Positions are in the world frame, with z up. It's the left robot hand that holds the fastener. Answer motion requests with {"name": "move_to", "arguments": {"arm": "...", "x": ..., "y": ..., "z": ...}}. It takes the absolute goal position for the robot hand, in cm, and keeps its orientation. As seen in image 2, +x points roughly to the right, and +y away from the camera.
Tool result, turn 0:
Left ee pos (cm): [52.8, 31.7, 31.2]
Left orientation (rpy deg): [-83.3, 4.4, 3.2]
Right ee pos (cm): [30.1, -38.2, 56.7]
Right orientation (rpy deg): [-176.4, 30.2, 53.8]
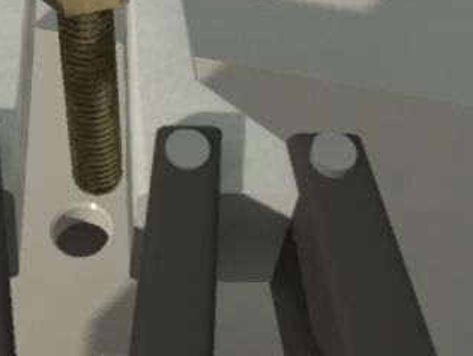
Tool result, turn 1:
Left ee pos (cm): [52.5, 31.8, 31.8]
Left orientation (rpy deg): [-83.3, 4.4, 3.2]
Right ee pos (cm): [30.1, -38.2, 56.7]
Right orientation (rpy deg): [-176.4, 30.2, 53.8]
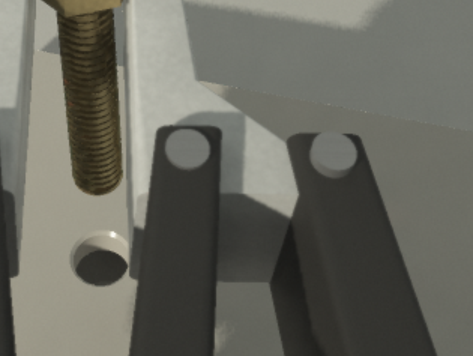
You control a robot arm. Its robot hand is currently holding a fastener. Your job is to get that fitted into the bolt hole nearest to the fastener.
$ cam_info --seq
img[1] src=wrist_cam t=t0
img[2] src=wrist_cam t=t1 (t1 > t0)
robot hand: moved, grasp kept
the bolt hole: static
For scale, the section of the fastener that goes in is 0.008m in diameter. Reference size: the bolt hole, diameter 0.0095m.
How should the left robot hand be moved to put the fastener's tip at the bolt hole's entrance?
{"name": "move_to", "arguments": {"arm": "left", "x": 52.4, "y": 31.8, "z": 29.7}}

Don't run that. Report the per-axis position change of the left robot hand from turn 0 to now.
[-0.3, 0.1, 0.6]

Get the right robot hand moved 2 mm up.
{"name": "move_to", "arguments": {"arm": "right", "x": 30.1, "y": -38.2, "z": 56.9}}
